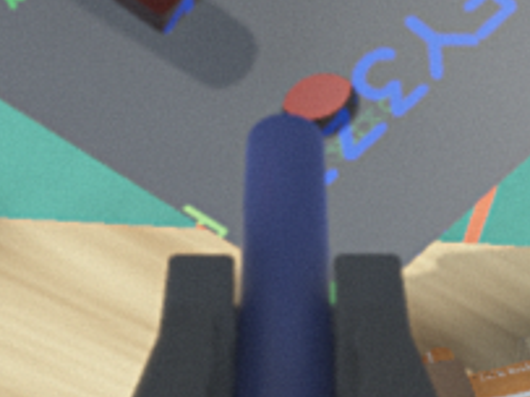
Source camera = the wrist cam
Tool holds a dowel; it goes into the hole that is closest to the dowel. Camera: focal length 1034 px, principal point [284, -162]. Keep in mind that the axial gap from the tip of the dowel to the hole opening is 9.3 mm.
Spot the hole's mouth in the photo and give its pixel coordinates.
[321, 107]
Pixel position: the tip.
[285, 144]
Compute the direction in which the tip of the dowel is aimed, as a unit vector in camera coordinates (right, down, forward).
[0.00, -0.41, 0.91]
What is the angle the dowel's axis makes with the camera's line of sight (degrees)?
40°
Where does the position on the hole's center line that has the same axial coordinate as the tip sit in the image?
[335, 152]
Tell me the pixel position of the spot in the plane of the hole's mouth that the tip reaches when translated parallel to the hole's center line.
[273, 99]
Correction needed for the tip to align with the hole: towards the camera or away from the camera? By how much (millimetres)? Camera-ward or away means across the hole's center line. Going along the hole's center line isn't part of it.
away, 3.6 mm
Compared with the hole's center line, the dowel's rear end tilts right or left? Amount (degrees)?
left, 10°
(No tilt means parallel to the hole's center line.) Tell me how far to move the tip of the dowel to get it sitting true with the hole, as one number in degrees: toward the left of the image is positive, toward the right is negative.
10°
